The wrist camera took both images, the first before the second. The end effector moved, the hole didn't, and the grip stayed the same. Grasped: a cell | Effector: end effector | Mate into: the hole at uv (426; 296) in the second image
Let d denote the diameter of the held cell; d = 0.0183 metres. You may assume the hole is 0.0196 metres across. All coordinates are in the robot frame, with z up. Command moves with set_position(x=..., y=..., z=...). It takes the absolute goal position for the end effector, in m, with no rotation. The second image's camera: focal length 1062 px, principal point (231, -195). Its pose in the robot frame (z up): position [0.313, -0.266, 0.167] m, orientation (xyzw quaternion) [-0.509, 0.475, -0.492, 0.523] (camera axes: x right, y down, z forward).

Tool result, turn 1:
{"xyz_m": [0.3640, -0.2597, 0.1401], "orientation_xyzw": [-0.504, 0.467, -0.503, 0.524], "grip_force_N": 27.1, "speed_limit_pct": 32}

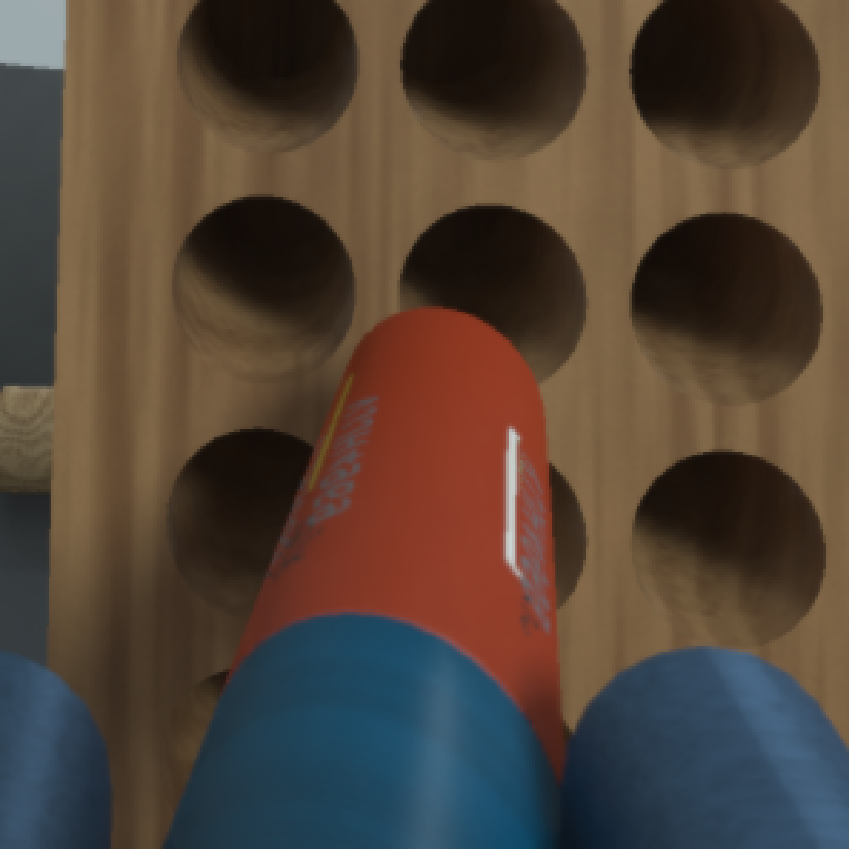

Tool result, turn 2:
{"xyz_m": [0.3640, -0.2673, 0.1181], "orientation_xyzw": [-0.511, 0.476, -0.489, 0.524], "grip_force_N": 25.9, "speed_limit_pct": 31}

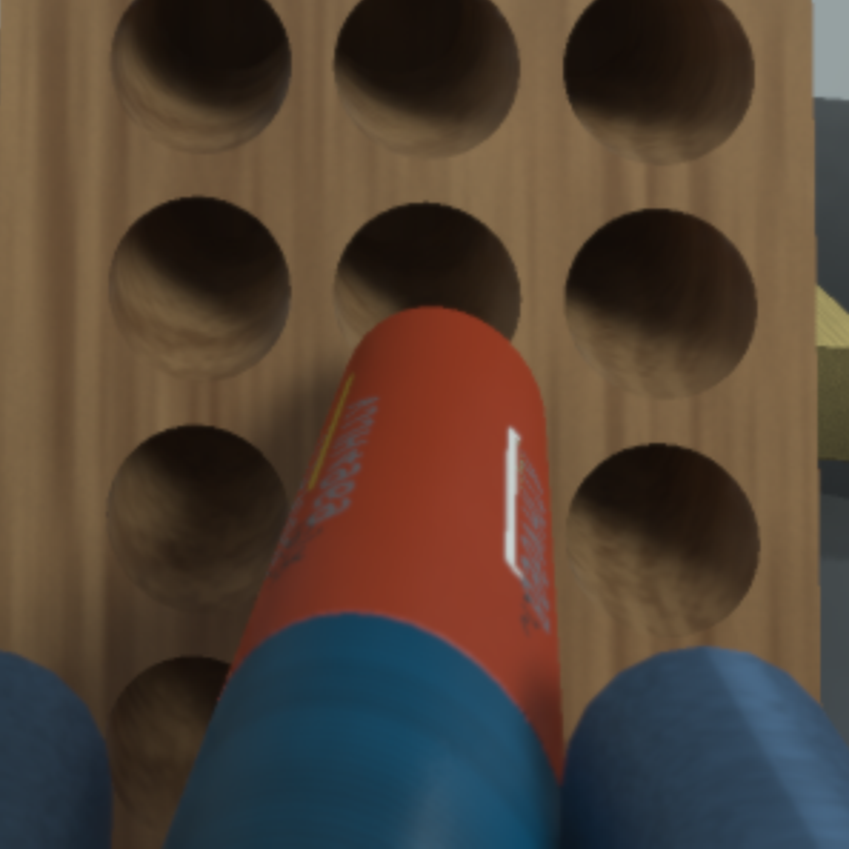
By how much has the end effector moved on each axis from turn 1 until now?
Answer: [0.0000, -0.0076, -0.0220]
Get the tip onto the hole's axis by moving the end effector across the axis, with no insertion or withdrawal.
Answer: set_position(x=0.3640, y=-0.2677, z=0.1221)
